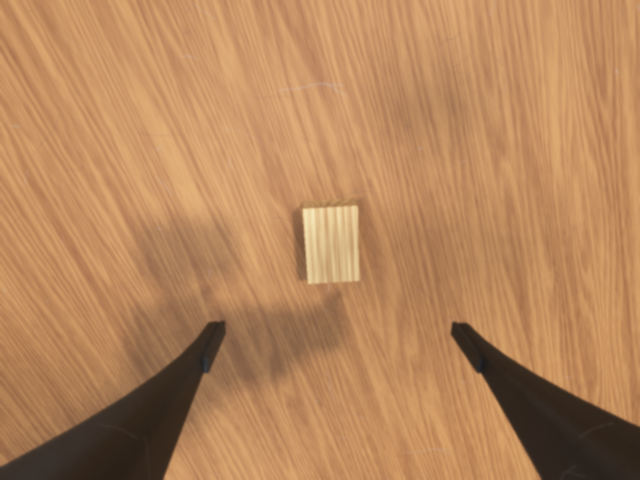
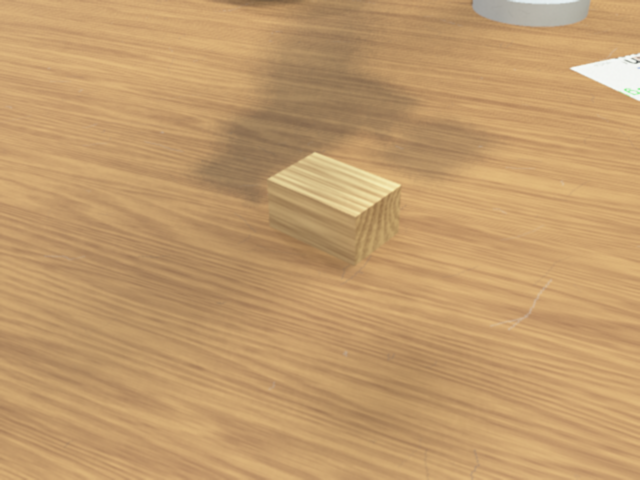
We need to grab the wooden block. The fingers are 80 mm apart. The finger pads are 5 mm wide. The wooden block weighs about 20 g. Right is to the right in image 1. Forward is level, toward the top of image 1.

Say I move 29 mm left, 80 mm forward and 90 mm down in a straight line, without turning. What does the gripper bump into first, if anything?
Nothing
